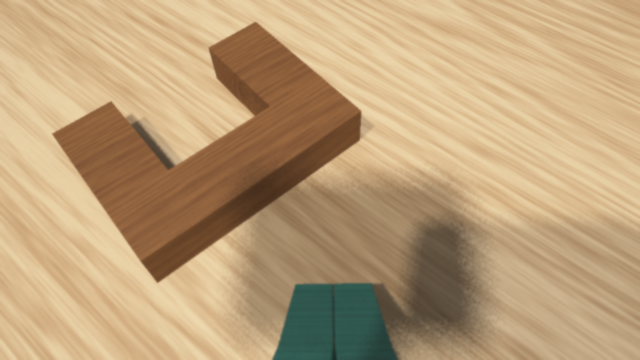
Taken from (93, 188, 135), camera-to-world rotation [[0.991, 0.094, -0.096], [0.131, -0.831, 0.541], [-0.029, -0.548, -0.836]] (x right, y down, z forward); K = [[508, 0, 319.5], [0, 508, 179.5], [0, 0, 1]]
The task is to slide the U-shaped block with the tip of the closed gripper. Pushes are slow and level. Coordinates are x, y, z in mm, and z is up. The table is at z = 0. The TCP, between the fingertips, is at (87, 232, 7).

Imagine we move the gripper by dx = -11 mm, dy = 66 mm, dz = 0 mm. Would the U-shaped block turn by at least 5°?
Yes.

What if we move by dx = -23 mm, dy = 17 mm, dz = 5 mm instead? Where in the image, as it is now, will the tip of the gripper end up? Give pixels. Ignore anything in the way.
(257, 229)

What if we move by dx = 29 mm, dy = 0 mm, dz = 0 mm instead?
(449, 319)
